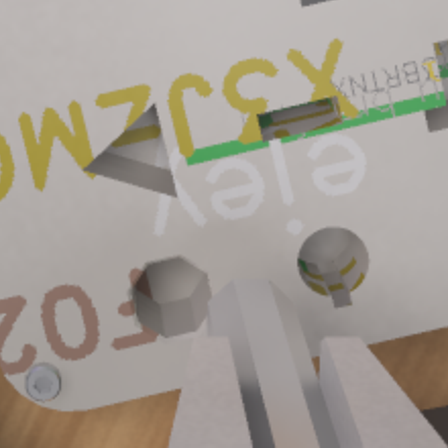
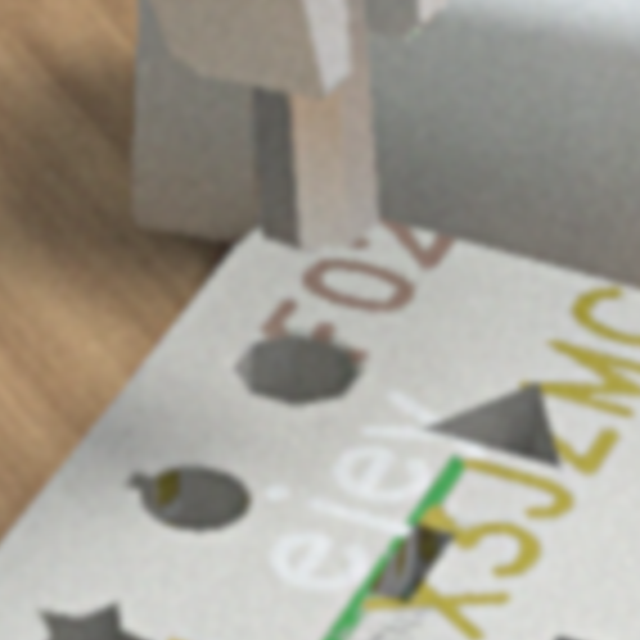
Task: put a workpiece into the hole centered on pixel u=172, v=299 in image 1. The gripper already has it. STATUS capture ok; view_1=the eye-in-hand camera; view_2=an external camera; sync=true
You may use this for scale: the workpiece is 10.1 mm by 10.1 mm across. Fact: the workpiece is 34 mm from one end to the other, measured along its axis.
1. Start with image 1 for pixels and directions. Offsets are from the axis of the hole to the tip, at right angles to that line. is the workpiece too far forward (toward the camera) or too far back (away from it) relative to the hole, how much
too far forward, 5 mm
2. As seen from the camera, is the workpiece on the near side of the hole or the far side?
near
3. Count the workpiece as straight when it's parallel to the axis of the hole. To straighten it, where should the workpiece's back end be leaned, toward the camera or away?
It should be leaned toward the camera.
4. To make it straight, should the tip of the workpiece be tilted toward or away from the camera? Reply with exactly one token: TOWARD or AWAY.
AWAY
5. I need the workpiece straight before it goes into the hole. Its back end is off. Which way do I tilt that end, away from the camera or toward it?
Toward the camera.
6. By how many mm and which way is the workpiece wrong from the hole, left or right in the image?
9 mm right
